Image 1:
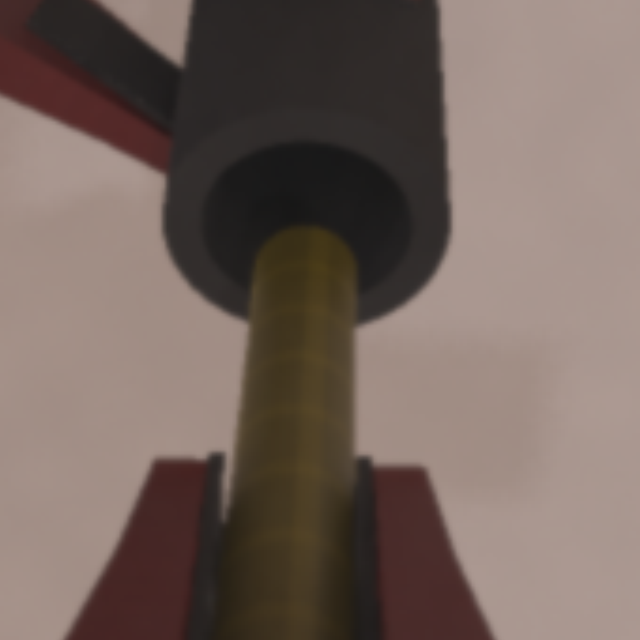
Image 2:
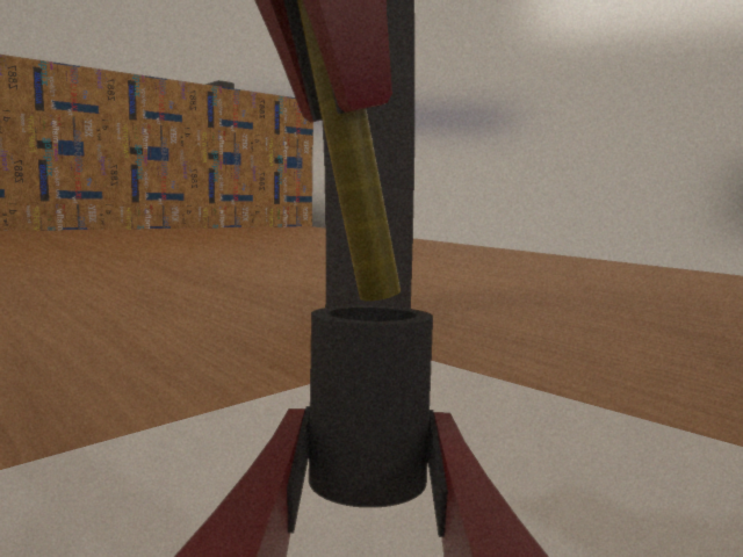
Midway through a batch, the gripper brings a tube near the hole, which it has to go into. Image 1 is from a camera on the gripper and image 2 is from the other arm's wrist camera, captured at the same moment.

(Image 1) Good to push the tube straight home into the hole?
No. Tilt the tube's rear end 15° away from the viewer, pivoting on its tip. Then slide it straight in.
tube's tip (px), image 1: (305,273)
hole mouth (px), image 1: (306,226)
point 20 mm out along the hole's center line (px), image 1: (299,392)
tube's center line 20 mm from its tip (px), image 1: (298,389)
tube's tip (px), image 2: (380,294)
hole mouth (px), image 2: (372,313)
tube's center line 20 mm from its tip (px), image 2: (360,197)
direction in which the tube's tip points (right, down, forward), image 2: [0.19, 0.95, 0.25]
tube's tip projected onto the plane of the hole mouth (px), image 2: (379,313)
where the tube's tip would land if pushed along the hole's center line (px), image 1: (306,242)
